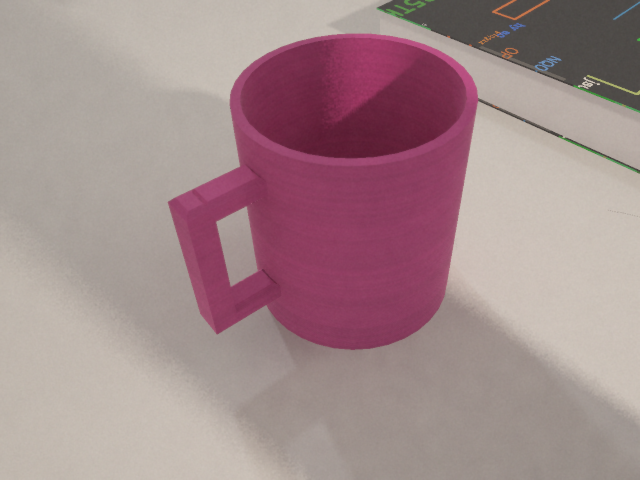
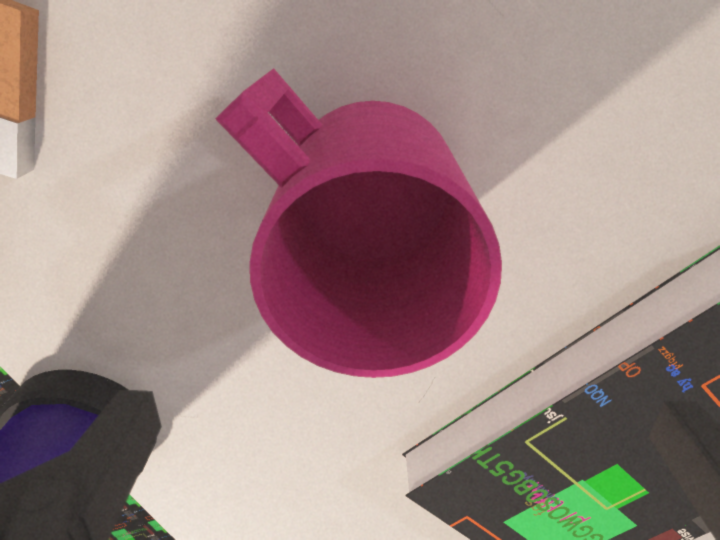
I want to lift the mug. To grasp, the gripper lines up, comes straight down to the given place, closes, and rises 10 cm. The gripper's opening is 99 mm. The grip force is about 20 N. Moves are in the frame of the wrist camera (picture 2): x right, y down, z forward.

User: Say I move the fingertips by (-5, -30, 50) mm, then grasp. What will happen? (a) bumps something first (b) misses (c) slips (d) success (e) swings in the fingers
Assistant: b
